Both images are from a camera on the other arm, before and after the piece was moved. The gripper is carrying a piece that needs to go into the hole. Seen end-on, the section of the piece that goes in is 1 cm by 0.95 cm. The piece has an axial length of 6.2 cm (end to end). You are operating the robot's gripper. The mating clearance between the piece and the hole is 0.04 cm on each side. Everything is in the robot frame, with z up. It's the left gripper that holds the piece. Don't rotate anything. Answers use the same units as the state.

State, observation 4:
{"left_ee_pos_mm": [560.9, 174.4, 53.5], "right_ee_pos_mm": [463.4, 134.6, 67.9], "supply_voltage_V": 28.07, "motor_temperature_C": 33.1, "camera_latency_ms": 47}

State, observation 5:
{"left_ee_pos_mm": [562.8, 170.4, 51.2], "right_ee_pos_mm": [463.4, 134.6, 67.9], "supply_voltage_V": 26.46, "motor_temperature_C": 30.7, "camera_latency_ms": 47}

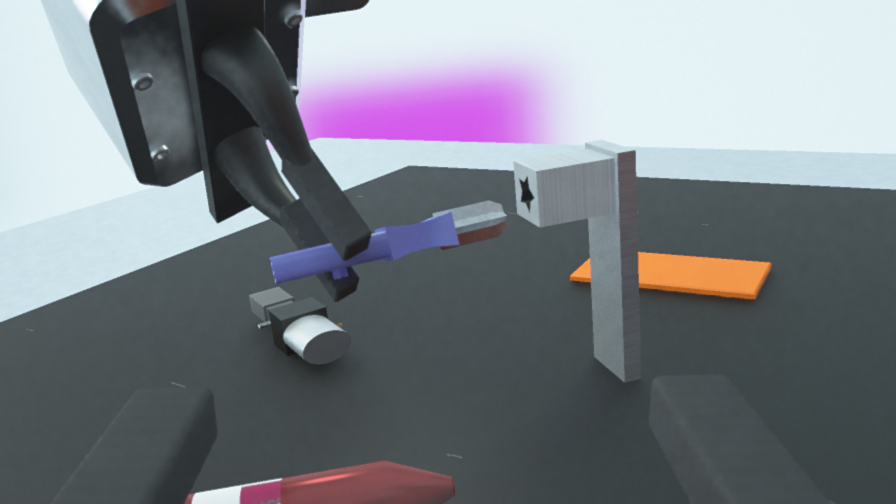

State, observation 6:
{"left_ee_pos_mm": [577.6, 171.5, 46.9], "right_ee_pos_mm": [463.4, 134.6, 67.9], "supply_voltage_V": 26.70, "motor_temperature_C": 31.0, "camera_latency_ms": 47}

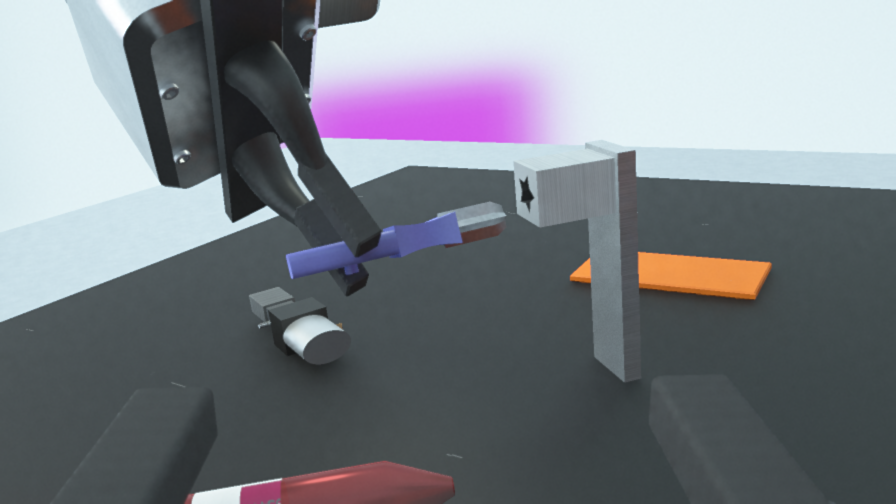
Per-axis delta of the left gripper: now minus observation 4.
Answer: [16.7, -2.9, -6.6]
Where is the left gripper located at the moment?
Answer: [577.6, 171.5, 46.9]
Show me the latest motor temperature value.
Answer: 31.0 C
